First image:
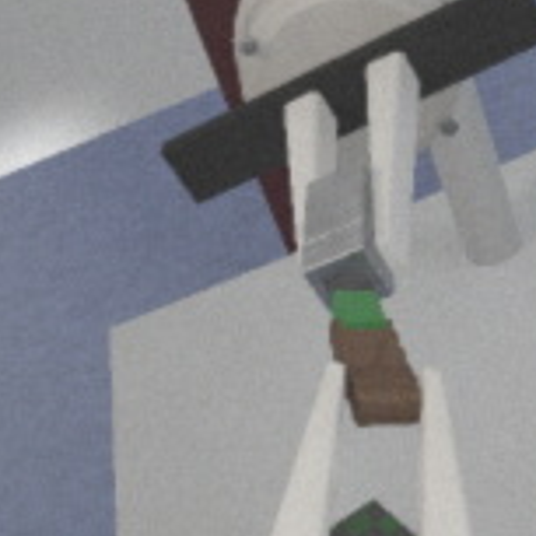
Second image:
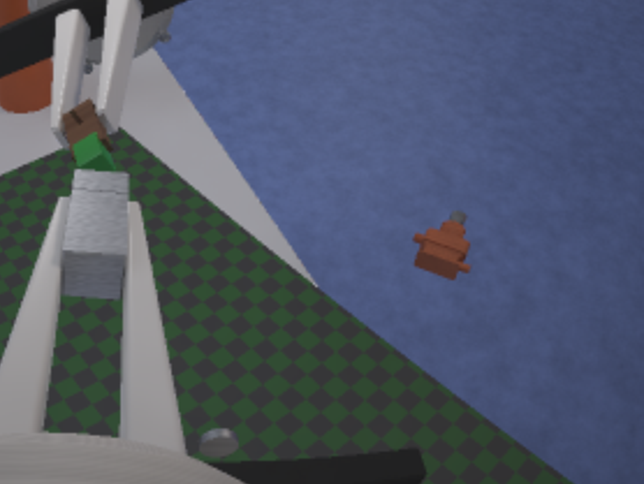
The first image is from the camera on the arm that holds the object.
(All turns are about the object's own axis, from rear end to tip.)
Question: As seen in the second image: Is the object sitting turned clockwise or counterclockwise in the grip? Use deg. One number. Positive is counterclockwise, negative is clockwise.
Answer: 5
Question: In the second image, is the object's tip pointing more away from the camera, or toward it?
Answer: toward
